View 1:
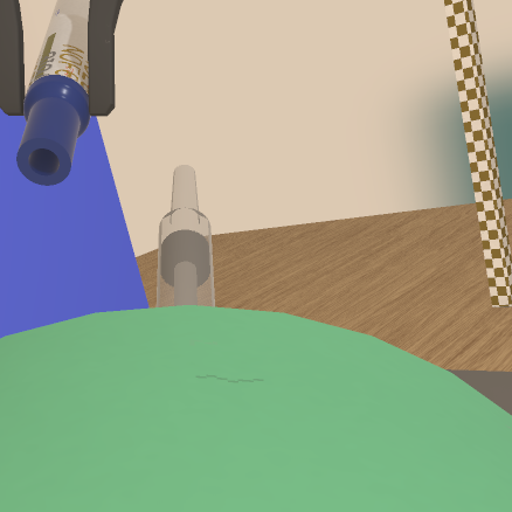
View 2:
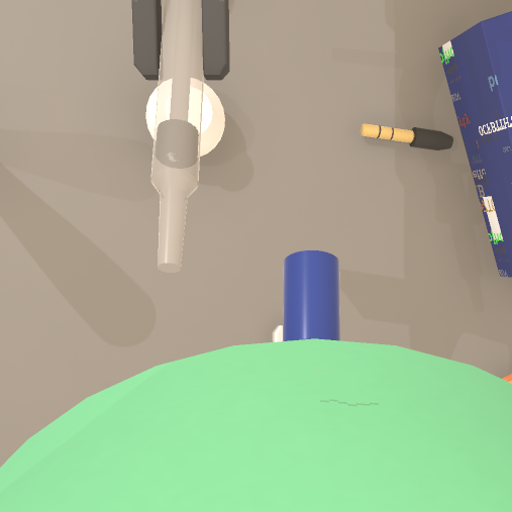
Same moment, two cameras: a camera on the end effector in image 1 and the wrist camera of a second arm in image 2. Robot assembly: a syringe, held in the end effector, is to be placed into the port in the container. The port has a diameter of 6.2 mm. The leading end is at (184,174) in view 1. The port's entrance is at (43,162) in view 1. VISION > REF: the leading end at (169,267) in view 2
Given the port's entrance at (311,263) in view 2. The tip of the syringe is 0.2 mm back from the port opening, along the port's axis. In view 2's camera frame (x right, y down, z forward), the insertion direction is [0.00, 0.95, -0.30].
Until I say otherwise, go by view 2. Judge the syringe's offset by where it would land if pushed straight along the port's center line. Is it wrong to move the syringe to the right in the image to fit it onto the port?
No
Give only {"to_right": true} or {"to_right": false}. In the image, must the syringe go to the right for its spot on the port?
{"to_right": true}
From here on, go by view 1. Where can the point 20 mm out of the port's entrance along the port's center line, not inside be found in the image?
(29,218)
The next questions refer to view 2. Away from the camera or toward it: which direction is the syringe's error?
Away from the camera.
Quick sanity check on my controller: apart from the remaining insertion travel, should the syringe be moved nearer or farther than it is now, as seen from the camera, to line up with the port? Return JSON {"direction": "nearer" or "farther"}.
{"direction": "nearer"}
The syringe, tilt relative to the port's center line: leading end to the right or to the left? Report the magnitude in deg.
0°
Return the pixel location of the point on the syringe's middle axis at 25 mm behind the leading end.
(176,159)
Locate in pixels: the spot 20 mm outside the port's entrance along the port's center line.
(311,174)
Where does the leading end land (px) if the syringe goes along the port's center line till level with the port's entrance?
(169,268)
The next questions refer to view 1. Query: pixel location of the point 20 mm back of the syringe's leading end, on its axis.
(185,231)
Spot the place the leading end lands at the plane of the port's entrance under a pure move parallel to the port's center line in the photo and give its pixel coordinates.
(184,173)
